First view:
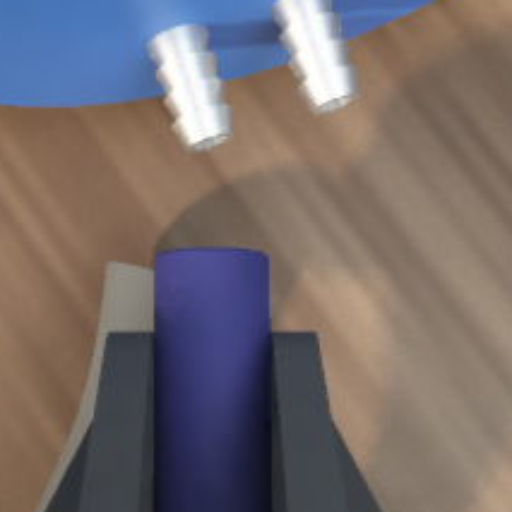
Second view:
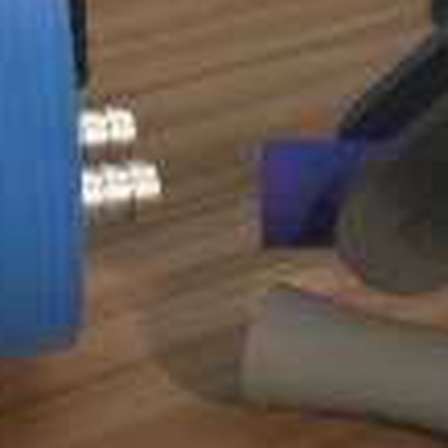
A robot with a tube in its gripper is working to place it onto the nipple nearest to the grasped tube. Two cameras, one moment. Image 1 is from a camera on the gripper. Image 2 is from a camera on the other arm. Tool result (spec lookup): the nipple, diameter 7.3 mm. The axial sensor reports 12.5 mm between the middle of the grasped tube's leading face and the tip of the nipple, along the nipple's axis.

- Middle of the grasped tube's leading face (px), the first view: (211, 255)
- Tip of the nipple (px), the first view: (210, 142)
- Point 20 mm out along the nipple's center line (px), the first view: (264, 308)
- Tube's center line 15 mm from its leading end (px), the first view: (211, 388)
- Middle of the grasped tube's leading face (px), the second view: (262, 193)
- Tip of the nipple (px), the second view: (155, 187)
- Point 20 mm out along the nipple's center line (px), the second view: (313, 168)
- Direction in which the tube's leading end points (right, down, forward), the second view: [-1.00, -0.03, 0.05]
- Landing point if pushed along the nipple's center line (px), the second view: (161, 205)
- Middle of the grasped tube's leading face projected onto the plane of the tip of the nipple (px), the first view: (178, 153)
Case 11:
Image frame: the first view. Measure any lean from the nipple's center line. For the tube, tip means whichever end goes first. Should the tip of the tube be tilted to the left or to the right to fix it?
The tip should be tilted to the left.
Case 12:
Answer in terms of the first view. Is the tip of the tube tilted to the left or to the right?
The tip is tilted to the right.
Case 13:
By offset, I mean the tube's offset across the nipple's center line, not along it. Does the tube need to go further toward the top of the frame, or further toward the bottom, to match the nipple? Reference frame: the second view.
Further toward the top
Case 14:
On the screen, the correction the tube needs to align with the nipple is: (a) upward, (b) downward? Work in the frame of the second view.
(a) upward
